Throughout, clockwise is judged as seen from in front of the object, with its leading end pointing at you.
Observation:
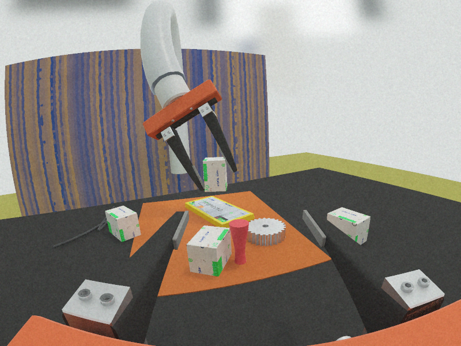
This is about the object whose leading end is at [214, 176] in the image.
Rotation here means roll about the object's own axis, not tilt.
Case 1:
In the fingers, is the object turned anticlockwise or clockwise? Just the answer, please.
clockwise
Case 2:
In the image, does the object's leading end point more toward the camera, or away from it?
toward
